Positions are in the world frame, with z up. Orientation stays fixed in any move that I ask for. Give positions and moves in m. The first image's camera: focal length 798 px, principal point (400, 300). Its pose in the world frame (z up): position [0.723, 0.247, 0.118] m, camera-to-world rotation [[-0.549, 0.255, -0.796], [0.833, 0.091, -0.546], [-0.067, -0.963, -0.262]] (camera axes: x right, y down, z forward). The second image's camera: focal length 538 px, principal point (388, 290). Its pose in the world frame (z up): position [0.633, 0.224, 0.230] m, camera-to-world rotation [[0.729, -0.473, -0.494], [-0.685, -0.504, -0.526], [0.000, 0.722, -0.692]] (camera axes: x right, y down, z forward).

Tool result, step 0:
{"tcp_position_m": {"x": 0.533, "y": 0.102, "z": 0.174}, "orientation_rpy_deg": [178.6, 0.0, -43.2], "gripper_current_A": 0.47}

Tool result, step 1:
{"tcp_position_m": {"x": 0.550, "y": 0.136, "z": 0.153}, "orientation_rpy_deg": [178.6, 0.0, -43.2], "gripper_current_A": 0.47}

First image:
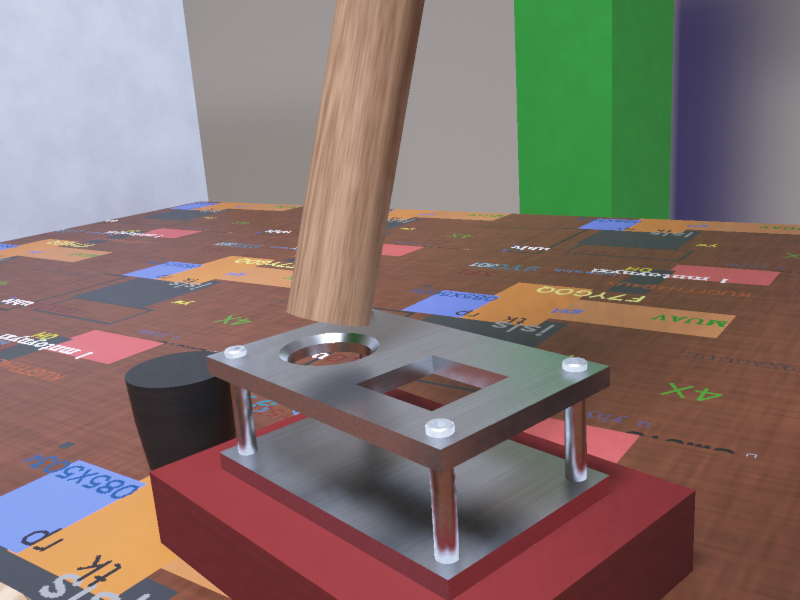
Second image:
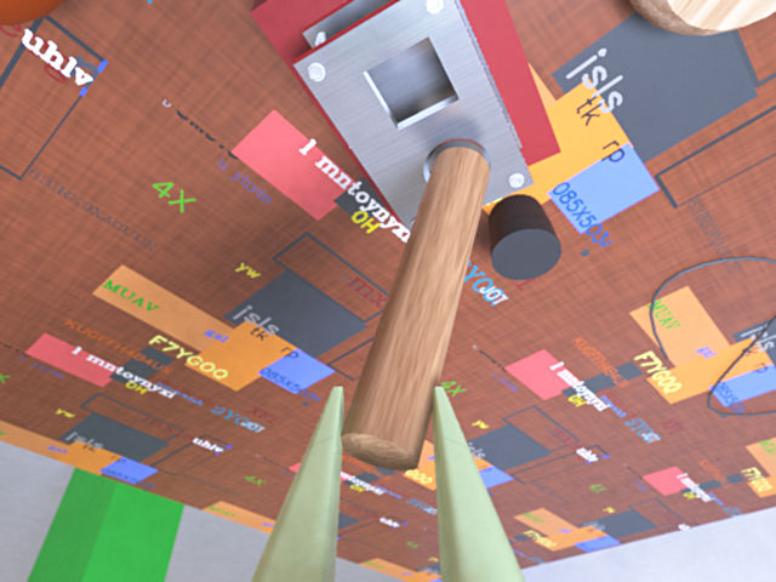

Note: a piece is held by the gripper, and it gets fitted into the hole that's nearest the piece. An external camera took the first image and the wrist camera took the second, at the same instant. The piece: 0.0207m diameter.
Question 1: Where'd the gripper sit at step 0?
{"x": 0.533, "y": 0.102, "z": 0.174}
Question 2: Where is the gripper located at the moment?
{"x": 0.550, "y": 0.136, "z": 0.153}
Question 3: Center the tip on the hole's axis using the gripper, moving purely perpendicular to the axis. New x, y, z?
{"x": 0.546, "y": 0.132, "z": 0.153}
